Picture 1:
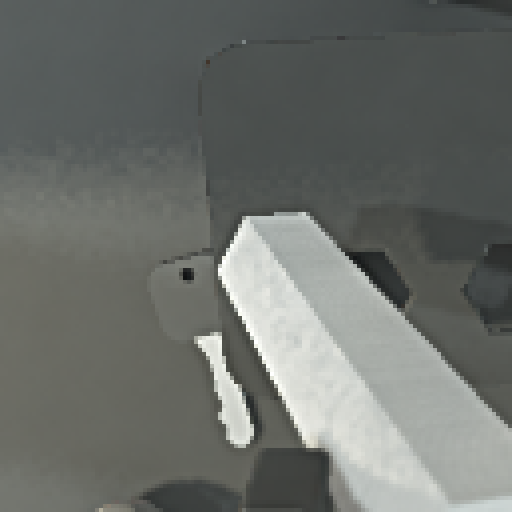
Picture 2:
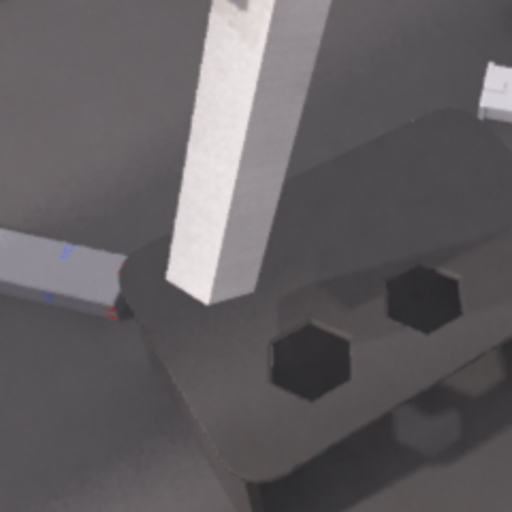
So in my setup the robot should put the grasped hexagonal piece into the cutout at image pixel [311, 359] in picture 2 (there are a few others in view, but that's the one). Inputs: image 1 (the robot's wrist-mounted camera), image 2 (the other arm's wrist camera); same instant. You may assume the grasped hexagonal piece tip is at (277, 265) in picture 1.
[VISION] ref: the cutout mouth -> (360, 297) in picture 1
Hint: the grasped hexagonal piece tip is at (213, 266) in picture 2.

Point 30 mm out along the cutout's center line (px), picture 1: (360, 344)
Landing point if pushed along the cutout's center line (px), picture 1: (288, 226)
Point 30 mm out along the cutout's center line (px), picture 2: (305, 292)

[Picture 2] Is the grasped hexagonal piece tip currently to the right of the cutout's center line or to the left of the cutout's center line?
Left
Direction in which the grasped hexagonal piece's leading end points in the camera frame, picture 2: [-0.29, 0.69, 0.66]
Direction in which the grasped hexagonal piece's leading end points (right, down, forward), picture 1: [-0.31, -0.26, 0.92]
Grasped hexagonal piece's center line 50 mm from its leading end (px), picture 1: (346, 363)

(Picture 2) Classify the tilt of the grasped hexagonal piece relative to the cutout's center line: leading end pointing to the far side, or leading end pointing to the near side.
Near side
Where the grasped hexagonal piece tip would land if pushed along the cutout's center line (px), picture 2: (228, 337)
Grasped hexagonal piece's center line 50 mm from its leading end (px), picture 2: (249, 98)

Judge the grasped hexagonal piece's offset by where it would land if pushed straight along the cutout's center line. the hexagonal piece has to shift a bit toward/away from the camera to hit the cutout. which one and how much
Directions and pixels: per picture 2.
toward, 10 mm

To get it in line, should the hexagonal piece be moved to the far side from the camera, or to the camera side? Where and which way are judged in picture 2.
To the camera side, 10 mm.

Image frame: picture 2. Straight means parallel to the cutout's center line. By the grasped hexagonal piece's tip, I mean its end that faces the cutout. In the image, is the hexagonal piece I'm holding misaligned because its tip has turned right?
No

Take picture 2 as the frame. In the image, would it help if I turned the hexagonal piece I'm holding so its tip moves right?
Yes
